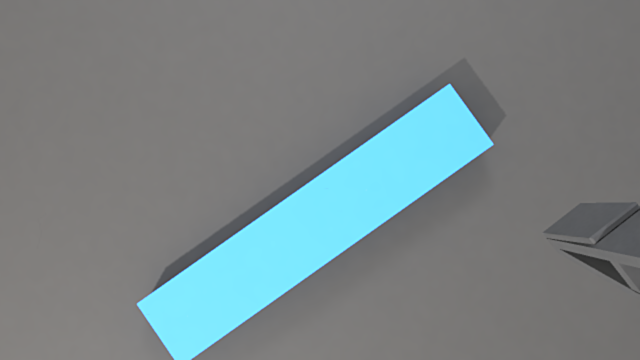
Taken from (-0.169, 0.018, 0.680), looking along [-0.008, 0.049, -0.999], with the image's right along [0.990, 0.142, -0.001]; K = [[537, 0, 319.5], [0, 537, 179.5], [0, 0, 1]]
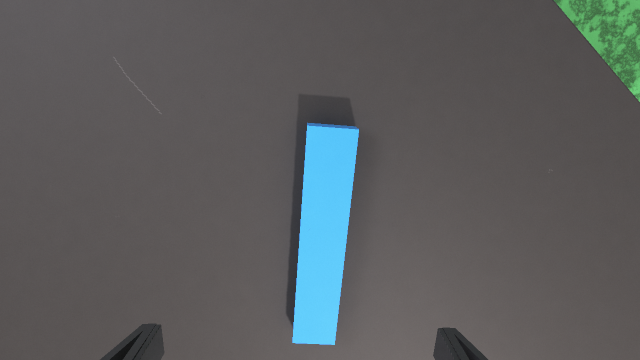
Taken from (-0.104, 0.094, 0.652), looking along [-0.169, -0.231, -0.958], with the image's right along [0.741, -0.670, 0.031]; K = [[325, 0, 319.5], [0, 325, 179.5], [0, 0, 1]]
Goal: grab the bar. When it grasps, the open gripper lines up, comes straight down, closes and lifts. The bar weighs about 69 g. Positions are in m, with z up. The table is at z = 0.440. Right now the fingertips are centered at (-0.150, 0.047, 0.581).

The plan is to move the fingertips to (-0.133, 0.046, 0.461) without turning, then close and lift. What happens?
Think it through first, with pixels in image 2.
Open fingertips: (268, 174) and (386, 178)
Their height above the table: 0.021 m
Way in: clear.
Between the pads: nothing. They close 0.006 m short of it.
Answer: The fingers miss it, and close on air.

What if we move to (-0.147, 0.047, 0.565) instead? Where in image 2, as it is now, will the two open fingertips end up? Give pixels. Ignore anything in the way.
(192, 293) and (424, 297)

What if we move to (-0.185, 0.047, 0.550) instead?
(137, 329) and (331, 331)

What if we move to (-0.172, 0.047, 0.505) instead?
(199, 248) and (344, 252)

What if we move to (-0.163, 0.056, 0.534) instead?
(174, 255) and (353, 259)

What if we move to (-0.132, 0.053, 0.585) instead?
(187, 292) and (485, 297)
